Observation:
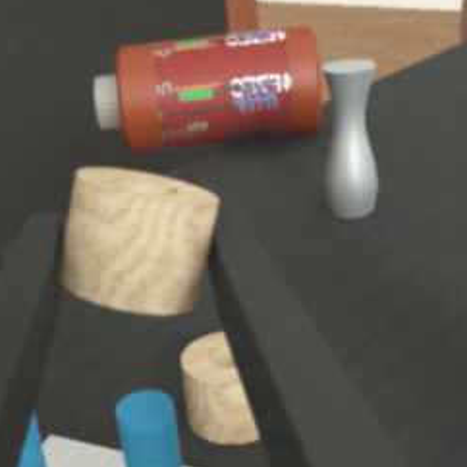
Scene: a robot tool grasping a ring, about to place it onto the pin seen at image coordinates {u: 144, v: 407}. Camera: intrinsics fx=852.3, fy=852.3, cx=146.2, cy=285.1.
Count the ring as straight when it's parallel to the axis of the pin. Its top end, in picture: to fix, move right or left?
left

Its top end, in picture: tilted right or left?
right

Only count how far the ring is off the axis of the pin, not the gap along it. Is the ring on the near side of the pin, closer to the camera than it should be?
No

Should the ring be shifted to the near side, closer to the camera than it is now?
Yes

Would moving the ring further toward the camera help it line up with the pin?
Yes

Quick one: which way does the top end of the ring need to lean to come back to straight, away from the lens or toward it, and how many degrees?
Toward the lens, 9°
